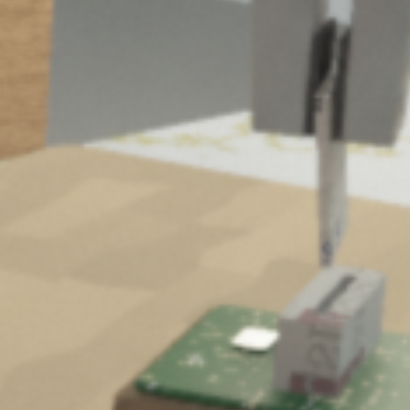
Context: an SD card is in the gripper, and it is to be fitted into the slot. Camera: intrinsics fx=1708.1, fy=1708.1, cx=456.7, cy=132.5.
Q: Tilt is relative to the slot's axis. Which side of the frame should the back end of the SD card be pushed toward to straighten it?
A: Right
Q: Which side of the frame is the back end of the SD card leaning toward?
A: Left
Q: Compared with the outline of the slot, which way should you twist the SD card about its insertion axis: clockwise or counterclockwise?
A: Twist it clockwise.
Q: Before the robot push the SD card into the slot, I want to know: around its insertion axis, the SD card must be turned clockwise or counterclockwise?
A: Clockwise
